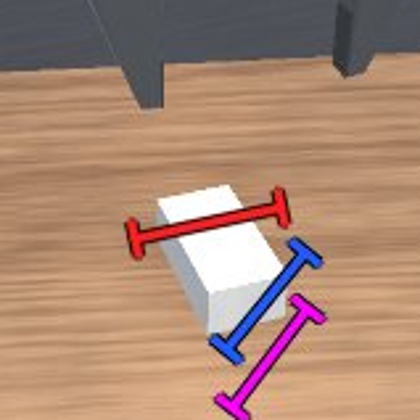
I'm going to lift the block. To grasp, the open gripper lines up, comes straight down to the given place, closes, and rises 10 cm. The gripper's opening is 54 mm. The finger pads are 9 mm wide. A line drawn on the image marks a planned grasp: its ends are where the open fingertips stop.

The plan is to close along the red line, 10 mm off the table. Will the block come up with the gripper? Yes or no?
Yes
